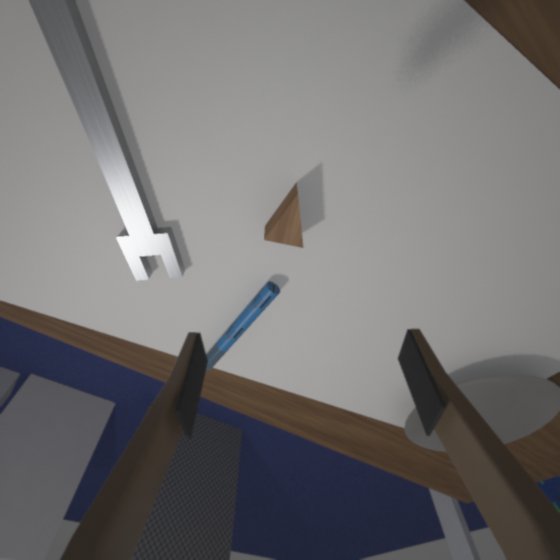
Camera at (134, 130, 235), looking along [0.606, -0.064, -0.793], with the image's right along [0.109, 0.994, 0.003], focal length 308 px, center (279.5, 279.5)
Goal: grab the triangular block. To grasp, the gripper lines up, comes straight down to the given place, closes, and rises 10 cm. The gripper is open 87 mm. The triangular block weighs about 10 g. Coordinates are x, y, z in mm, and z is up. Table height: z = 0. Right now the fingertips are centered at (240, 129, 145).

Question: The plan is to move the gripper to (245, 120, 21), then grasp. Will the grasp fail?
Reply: No.

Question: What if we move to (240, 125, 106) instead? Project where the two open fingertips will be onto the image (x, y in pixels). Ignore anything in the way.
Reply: (210, 291) and (370, 289)

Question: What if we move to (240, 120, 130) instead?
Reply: (192, 324) and (373, 321)
